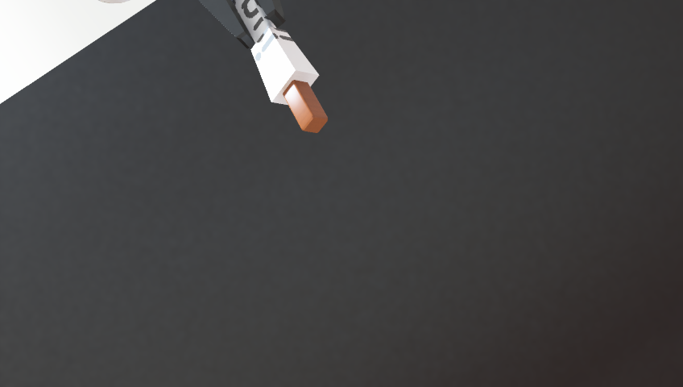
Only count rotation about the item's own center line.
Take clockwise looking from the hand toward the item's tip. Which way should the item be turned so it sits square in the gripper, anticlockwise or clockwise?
anticlockwise
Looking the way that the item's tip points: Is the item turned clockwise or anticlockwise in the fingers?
clockwise
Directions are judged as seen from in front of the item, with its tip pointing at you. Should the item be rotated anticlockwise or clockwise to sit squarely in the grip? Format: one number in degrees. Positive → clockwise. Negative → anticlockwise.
+27
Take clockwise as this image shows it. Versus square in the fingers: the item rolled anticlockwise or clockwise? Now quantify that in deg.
anticlockwise, 27°
